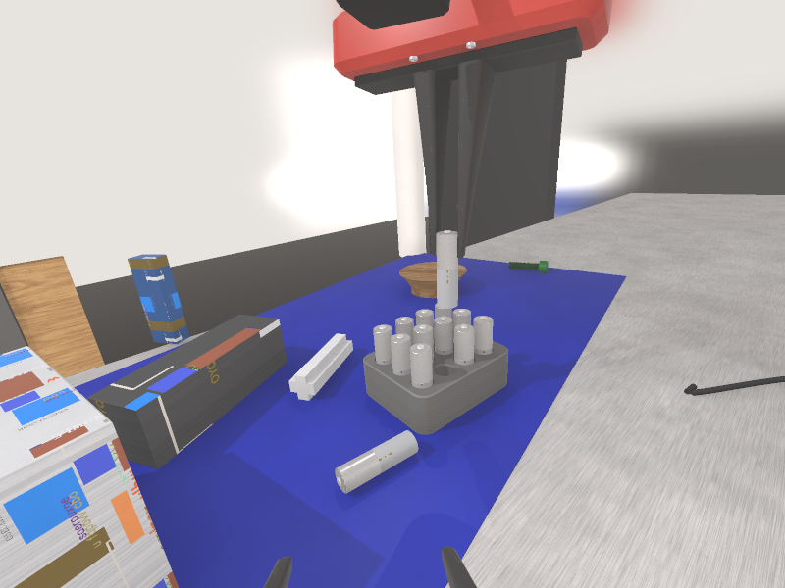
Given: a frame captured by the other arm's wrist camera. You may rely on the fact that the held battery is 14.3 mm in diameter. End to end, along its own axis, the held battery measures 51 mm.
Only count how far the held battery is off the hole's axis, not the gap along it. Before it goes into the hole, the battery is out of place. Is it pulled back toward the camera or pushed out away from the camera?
Pushed out

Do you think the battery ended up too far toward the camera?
No

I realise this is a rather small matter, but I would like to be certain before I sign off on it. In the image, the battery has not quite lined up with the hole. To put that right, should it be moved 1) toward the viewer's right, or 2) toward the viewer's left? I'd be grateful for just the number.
2

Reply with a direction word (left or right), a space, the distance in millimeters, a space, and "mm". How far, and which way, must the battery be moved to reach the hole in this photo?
left 3 mm

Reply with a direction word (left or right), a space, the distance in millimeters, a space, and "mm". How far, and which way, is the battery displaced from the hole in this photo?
right 3 mm
